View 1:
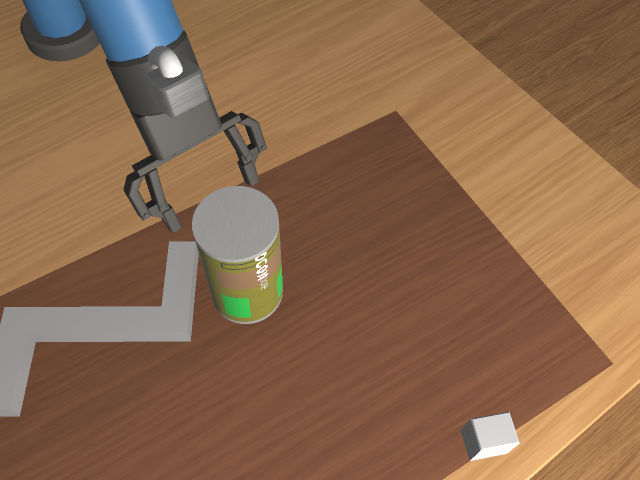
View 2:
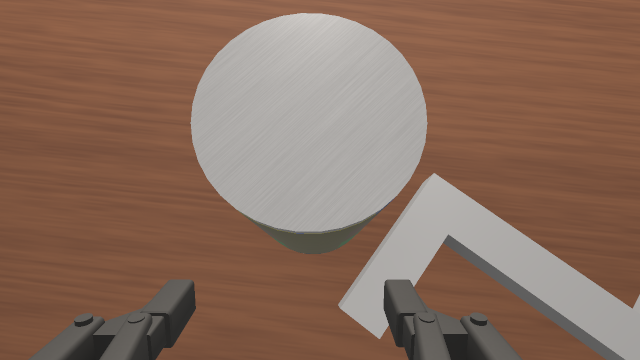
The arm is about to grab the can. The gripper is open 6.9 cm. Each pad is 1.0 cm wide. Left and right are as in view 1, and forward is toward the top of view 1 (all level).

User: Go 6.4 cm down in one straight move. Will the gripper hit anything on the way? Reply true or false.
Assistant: true
